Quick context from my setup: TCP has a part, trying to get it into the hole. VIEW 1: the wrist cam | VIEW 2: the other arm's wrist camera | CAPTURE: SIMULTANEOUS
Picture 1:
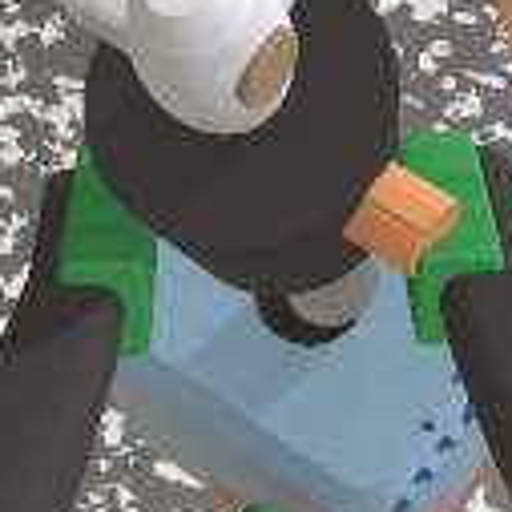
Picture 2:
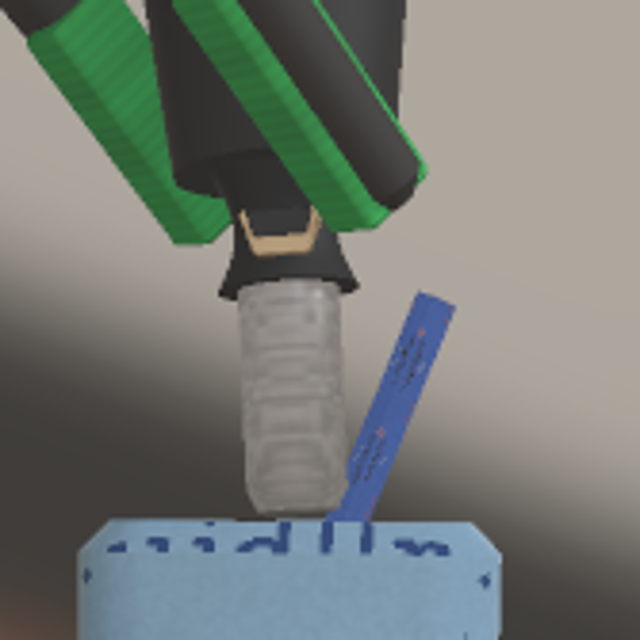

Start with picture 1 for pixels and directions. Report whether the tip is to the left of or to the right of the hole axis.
right
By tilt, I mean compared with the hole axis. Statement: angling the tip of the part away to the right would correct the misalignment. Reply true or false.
false
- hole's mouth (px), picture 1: (310, 291)
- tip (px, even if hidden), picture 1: (333, 286)
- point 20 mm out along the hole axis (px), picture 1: (298, 220)
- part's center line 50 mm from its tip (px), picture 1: (233, 84)
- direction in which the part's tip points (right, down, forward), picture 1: [0.19, 0.32, 0.93]
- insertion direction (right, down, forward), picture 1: [0.09, 0.34, 0.94]
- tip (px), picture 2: (298, 511)
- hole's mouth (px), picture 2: (283, 521)
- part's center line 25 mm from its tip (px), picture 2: (285, 214)
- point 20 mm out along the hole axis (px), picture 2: (287, 282)
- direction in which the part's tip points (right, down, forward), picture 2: [0.05, 1.00, 0.03]
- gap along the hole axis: 0.8 mm
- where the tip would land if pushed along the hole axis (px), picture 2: (298, 521)
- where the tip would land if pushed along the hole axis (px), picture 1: (334, 289)
